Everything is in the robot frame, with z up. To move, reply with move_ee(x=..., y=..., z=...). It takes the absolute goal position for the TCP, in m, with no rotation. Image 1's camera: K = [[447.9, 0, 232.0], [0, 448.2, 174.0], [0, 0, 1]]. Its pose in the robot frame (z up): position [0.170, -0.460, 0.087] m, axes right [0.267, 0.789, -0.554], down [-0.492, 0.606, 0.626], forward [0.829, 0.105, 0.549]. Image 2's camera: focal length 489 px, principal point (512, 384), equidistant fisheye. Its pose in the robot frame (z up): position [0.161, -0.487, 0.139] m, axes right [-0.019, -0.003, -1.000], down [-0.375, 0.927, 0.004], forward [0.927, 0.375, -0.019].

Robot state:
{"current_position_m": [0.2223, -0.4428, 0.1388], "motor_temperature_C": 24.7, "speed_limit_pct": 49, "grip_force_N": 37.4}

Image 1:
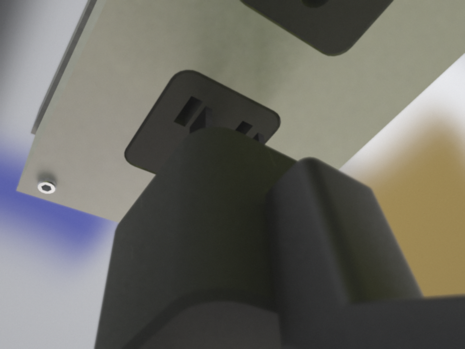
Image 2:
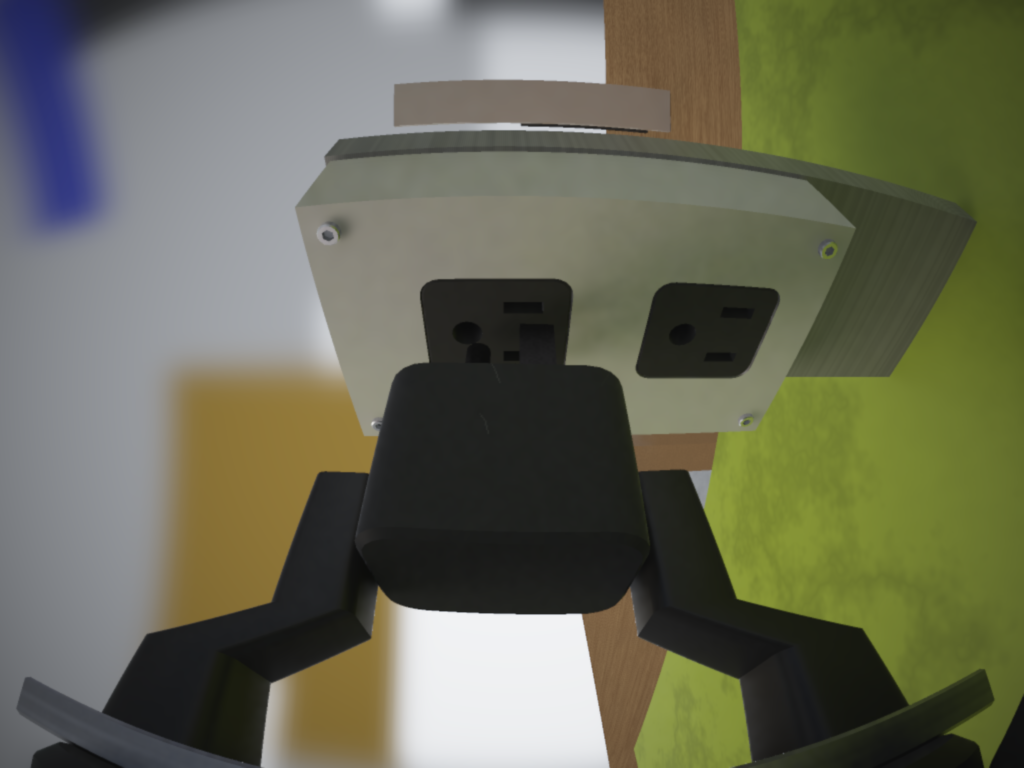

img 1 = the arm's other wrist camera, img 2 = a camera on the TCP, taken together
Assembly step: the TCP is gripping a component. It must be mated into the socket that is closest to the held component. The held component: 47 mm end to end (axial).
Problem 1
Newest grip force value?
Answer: 37.4 N
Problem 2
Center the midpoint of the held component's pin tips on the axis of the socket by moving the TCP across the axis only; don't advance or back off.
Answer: move_ee(x=0.2217, y=-0.4442, z=0.1411)
